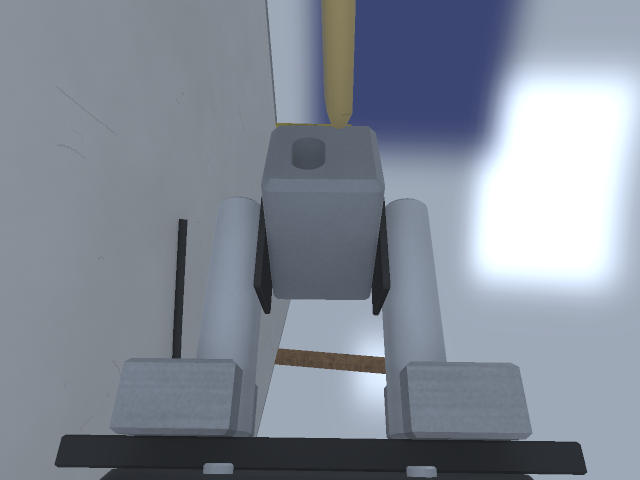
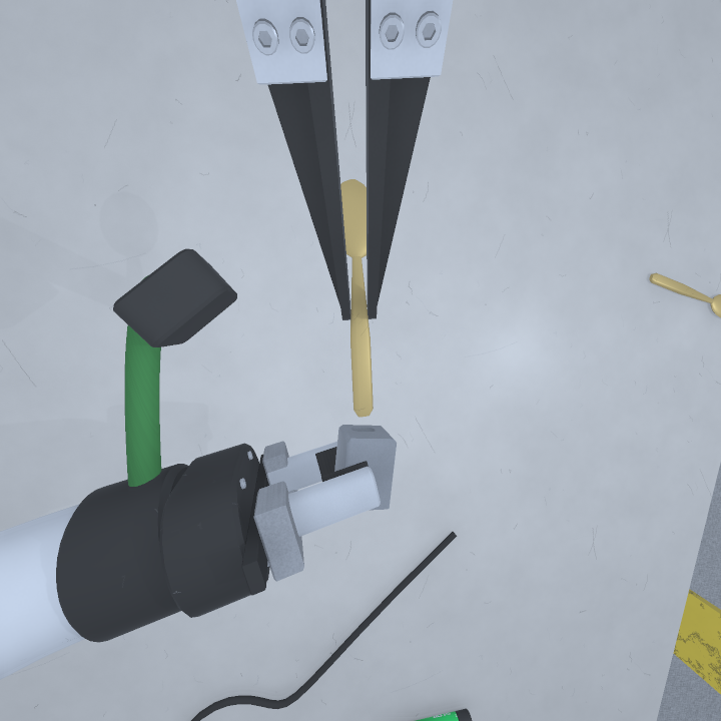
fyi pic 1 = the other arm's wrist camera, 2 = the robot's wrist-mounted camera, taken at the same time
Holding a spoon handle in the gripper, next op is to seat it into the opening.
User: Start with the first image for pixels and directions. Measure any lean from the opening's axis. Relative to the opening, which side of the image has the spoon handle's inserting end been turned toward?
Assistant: Right

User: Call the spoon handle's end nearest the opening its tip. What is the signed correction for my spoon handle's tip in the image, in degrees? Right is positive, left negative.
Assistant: -2°

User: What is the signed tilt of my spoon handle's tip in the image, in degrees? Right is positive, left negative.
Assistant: 2°

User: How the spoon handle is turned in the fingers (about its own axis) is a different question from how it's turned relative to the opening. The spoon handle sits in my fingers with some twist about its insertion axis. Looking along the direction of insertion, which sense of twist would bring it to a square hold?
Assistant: Clockwise

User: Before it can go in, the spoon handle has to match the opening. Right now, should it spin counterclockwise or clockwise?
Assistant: clockwise

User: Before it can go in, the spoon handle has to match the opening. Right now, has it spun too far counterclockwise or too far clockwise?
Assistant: counterclockwise

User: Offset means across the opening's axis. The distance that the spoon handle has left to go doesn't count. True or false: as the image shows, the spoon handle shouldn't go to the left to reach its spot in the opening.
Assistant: False

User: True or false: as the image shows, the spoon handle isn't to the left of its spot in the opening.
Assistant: True

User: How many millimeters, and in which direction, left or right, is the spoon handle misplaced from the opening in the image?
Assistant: 6.9 mm, right

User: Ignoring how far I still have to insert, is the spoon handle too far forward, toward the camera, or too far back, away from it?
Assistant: It's too far forward.

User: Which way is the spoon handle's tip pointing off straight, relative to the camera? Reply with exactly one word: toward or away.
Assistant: away

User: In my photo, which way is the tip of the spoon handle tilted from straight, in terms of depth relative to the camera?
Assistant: Away from the camera
